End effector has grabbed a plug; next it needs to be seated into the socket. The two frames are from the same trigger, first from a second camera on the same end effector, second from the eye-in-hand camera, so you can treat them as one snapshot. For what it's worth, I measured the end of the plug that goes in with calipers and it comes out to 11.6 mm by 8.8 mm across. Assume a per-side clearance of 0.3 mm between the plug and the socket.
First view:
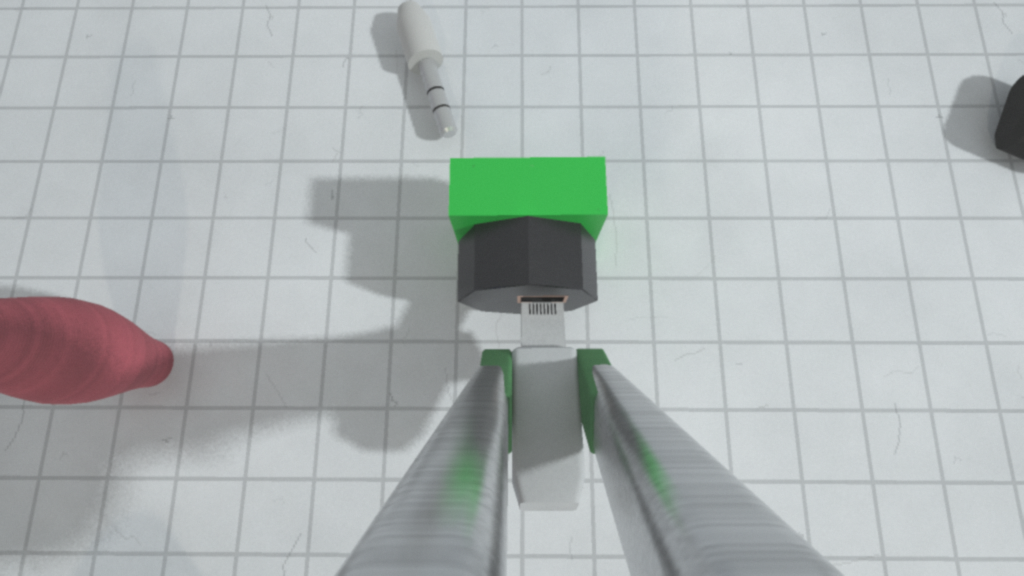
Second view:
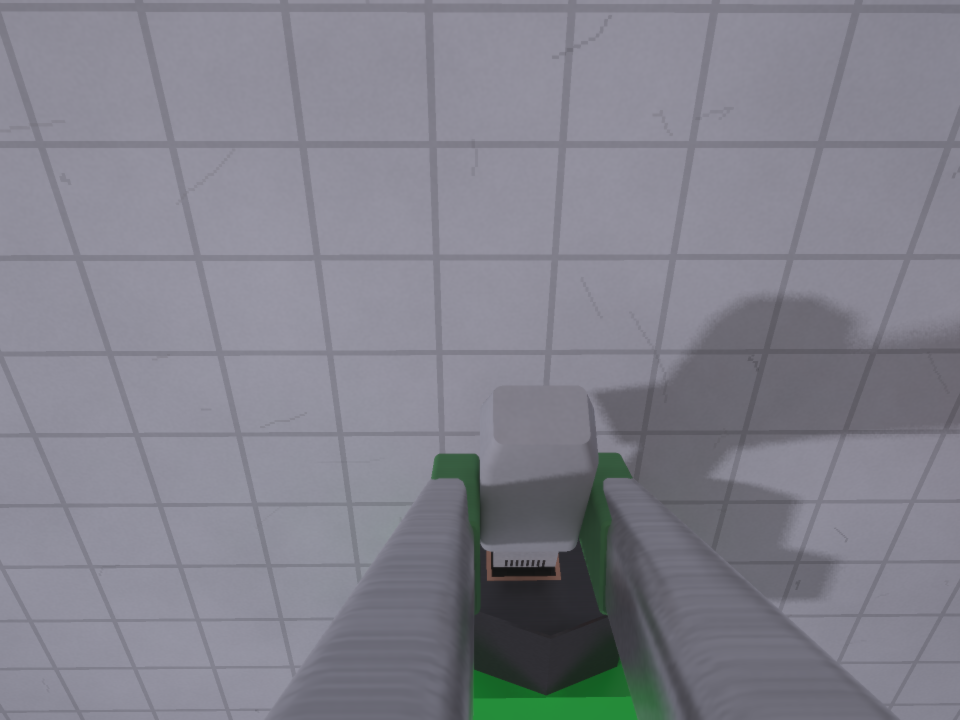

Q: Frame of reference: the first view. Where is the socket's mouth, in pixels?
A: [542, 299]
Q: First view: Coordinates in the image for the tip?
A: [541, 308]
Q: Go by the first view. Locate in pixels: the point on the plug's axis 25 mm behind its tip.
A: [544, 391]
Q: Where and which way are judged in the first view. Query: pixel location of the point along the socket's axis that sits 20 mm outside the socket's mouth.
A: [543, 370]
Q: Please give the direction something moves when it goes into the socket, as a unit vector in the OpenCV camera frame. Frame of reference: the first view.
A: [0.00, -0.97, 0.23]
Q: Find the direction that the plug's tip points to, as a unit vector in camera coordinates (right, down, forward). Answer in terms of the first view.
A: [0.00, -0.84, 0.55]
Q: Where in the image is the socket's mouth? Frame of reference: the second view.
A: [522, 561]
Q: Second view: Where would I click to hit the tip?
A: [523, 550]
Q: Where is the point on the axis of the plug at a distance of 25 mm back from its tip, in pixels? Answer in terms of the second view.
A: [530, 496]
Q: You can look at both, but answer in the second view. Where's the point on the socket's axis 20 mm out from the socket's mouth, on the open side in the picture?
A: [525, 488]
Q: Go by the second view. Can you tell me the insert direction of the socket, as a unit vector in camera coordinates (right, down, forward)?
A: [0.00, 0.80, 0.61]
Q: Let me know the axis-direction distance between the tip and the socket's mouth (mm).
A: 2.4
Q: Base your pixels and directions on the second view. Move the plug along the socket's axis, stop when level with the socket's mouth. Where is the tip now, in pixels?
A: [523, 558]
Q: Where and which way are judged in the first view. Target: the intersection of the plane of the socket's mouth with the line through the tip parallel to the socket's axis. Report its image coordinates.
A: [541, 299]
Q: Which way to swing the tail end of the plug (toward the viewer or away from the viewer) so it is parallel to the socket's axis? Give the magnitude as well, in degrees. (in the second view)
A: 20° away
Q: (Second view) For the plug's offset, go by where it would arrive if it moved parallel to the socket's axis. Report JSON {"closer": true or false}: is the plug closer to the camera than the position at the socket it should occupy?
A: {"closer": false}
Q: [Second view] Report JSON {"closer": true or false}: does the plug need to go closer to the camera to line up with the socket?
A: {"closer": true}
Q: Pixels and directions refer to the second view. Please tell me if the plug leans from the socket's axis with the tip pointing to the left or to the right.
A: left
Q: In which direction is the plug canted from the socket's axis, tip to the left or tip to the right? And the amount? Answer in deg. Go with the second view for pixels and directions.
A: 2° left
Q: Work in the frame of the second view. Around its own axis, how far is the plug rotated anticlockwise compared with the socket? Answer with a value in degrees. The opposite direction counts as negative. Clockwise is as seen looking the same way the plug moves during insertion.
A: 0
